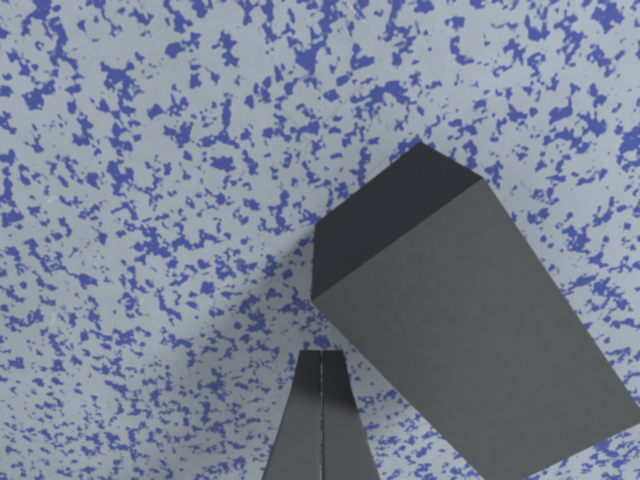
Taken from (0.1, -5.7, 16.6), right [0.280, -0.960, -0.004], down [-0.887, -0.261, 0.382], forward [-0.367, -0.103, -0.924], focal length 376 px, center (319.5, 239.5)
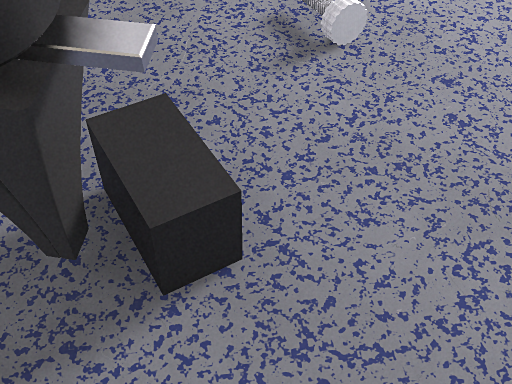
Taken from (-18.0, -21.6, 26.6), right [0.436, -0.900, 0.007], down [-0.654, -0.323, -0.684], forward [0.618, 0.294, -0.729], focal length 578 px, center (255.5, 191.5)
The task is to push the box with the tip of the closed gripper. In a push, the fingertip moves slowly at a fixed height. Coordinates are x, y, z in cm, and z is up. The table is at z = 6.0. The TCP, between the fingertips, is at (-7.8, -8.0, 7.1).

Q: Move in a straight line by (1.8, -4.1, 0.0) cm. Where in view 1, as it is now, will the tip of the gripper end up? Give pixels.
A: (465, 351)

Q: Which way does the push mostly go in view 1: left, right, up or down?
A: right

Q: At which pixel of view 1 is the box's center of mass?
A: (456, 307)

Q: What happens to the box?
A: It slides, and turns counterclockwise by about 30° (seen from above).

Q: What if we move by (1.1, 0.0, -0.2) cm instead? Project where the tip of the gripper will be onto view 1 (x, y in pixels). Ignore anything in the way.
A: (331, 331)

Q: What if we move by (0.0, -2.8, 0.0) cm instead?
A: (405, 384)
